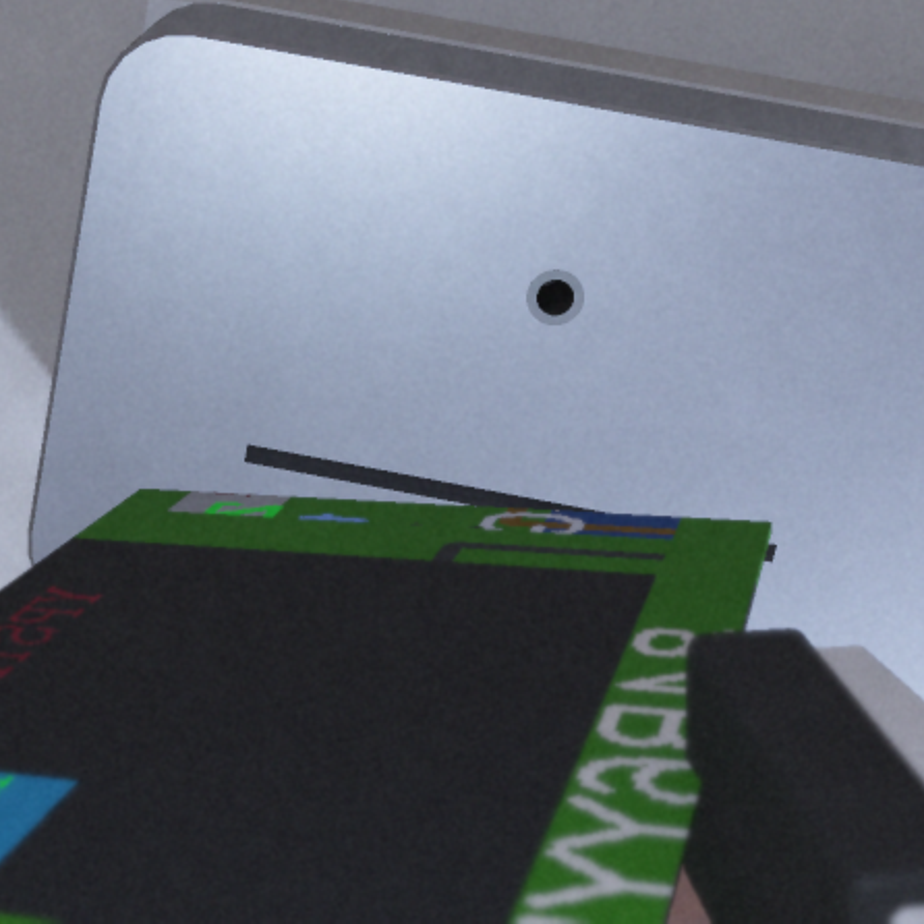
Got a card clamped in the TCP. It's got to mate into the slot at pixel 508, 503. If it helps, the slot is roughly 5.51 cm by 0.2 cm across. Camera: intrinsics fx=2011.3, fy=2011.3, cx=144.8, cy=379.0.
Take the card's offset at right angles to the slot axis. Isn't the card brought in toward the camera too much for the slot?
Yes
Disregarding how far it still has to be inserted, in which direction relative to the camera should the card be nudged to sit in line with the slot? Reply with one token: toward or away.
away
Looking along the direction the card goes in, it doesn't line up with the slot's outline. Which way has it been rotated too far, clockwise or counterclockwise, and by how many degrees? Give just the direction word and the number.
counterclockwise 13
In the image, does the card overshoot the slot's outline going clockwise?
No.
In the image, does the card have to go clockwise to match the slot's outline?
Yes.
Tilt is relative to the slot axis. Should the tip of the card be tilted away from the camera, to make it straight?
No
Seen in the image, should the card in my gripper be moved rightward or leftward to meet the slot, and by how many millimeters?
Rightward, 6.4 mm
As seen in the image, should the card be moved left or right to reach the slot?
Right
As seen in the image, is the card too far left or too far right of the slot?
Too far left
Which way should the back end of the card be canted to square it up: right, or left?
It should be canted right.
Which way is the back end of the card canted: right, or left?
It's canted left.
